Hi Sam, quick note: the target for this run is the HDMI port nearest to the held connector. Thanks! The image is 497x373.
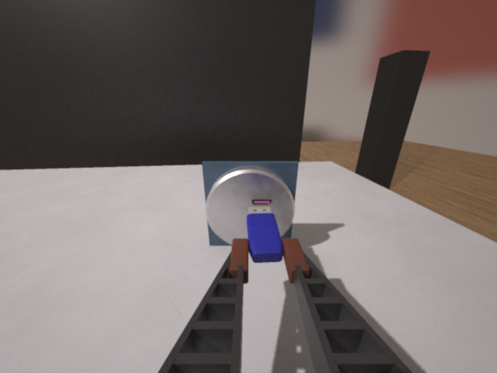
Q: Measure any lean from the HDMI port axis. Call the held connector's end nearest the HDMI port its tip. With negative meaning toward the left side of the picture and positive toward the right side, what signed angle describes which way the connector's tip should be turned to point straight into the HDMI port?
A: +2°
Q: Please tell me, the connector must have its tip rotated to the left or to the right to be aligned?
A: To the right.
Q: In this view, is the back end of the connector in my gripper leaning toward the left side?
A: No
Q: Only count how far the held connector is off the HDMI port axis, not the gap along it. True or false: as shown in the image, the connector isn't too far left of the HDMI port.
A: False
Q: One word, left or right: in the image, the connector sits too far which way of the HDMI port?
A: left
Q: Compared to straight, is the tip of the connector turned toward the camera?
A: Yes
